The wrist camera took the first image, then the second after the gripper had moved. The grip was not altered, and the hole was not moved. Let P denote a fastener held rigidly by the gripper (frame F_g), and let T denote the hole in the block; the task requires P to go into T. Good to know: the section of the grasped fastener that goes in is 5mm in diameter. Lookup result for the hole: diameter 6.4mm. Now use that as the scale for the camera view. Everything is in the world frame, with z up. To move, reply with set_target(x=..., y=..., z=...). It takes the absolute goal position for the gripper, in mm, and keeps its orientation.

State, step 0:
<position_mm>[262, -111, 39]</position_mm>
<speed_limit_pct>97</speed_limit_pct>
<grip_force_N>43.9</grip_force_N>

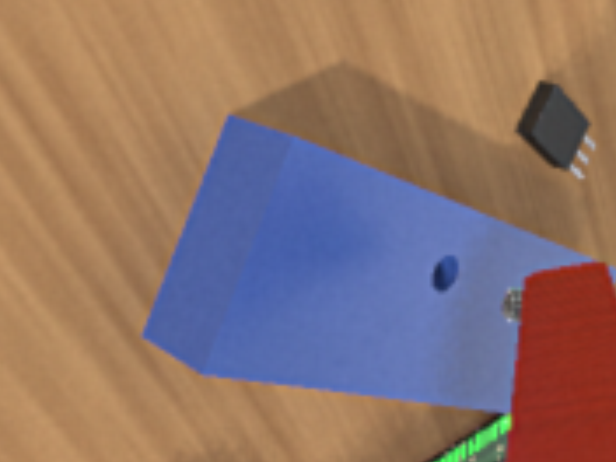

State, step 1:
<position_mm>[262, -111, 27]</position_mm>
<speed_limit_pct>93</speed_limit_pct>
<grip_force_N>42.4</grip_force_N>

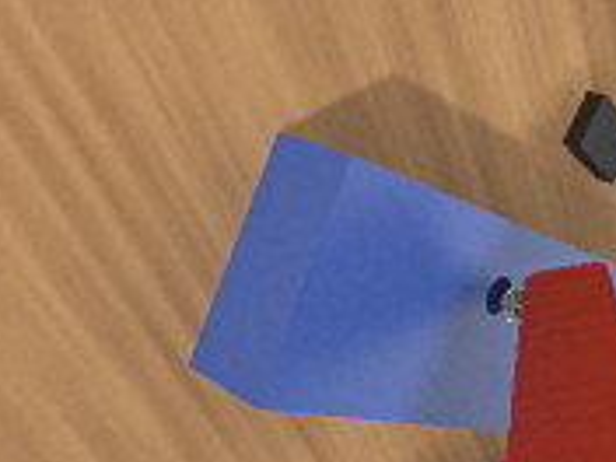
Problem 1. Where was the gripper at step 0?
[262, -111, 39]
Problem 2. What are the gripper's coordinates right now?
[262, -111, 27]
